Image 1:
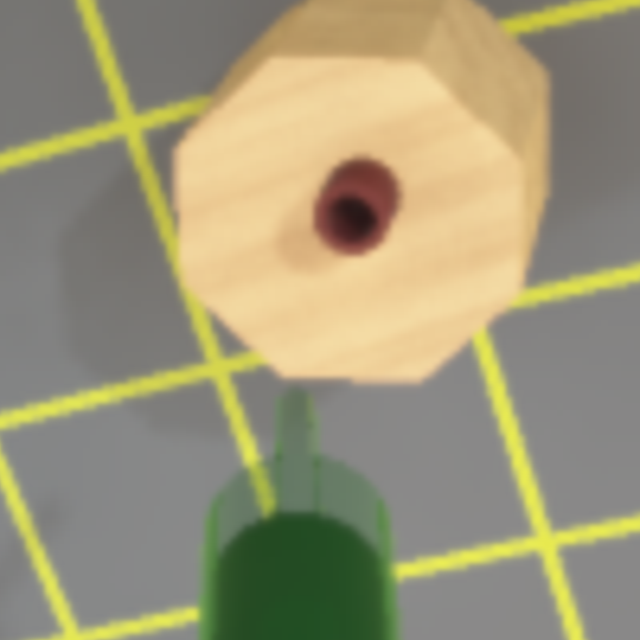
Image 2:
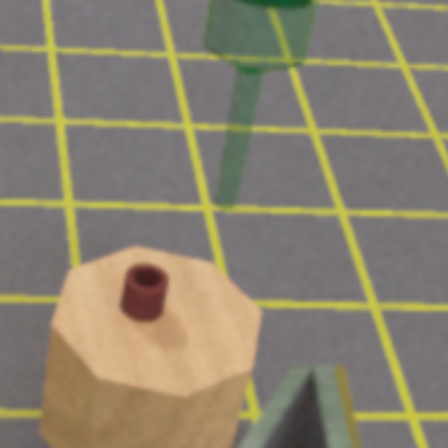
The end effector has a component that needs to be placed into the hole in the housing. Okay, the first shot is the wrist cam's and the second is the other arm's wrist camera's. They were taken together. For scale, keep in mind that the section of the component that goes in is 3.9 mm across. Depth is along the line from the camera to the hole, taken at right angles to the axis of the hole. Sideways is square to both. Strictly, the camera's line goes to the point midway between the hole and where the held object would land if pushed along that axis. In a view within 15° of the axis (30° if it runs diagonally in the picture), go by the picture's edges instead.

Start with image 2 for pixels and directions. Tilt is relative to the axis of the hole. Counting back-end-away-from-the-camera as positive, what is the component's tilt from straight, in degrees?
11 degrees
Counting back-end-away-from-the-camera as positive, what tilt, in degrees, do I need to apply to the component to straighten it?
-11 degrees
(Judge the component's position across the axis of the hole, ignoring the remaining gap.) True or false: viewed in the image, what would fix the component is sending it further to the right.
False
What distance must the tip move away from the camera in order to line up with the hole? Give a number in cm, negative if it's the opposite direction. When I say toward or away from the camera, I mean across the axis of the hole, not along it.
0.2
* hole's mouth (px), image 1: [351, 219]
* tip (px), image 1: [296, 403]
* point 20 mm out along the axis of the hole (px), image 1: [310, 307]
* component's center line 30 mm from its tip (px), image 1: [298, 571]
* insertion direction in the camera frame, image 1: [0.03, -0.57, 0.82]
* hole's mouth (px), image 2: [147, 277]
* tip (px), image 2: [224, 205]
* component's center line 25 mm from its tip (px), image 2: [254, 47]
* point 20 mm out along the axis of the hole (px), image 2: [164, 178]
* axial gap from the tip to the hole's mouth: 1.9 cm
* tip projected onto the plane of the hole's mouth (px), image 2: [204, 297]
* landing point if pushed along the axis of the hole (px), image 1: [334, 315]
